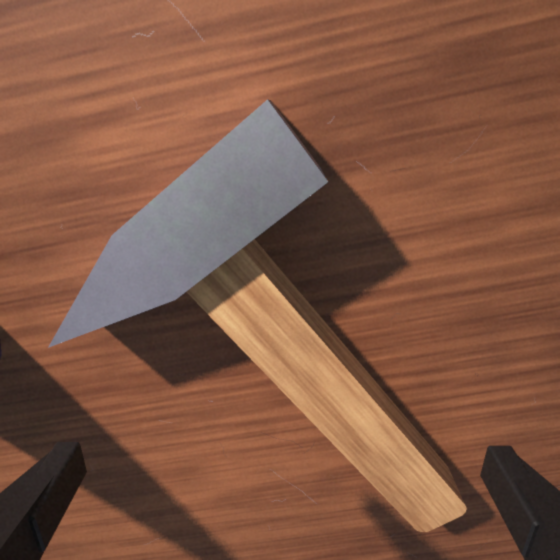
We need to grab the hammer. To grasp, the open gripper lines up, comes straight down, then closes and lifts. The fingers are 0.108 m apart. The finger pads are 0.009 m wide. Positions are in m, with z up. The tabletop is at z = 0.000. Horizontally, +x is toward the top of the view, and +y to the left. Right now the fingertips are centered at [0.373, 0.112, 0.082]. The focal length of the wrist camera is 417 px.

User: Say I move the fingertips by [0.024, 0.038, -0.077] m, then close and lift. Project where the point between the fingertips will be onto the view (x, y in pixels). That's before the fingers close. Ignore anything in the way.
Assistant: [192, 270]

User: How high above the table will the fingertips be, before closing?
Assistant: 0.006 m

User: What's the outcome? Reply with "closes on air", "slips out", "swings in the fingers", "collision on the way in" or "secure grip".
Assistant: slips out

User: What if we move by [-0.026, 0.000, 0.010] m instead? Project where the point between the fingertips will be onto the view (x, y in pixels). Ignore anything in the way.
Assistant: [282, 558]
